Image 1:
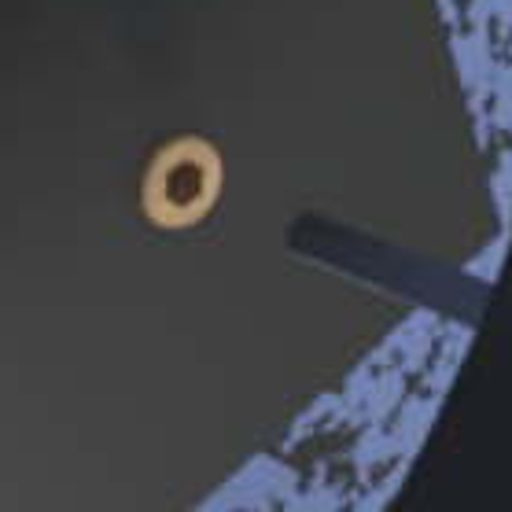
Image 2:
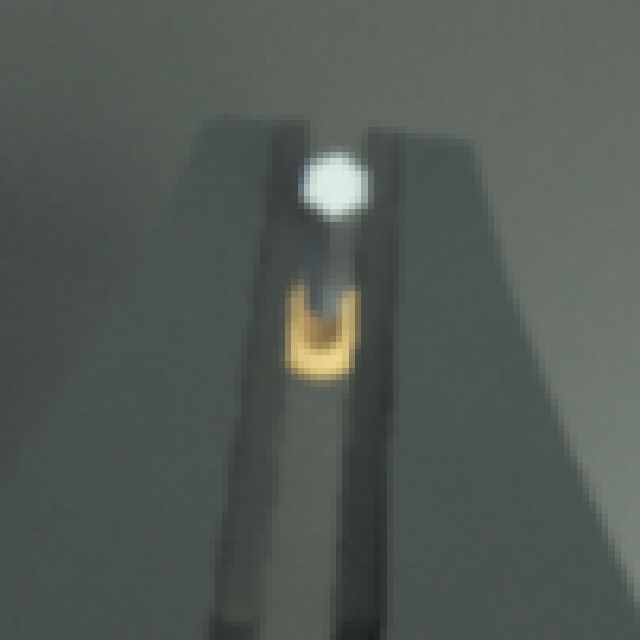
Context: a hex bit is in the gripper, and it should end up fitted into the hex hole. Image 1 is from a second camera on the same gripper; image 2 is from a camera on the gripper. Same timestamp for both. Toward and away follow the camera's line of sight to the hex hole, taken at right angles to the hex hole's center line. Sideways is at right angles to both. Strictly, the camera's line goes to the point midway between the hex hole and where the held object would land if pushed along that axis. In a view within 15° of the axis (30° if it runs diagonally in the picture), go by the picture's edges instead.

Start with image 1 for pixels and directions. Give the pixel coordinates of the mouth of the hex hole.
(185, 183)
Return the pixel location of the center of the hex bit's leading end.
(302, 232)
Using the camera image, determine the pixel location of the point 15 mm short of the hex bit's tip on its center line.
(429, 284)
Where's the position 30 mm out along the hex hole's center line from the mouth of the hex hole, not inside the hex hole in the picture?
(417, 276)
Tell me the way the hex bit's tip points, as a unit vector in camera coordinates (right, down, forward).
[-0.76, -0.18, 0.63]
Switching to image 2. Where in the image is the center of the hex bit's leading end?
(323, 297)
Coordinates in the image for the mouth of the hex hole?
(320, 326)
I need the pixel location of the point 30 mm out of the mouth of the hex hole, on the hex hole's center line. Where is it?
(324, 263)
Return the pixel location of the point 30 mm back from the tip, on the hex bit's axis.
(331, 217)
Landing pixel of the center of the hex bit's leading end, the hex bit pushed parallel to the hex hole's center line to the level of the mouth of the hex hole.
(321, 328)
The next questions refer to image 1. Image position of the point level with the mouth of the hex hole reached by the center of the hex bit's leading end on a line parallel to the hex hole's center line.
(184, 185)
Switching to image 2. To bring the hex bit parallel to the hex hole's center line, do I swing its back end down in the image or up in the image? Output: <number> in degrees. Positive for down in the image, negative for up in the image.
0
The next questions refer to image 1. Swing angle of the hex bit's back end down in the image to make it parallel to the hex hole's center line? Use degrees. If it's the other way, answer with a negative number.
0
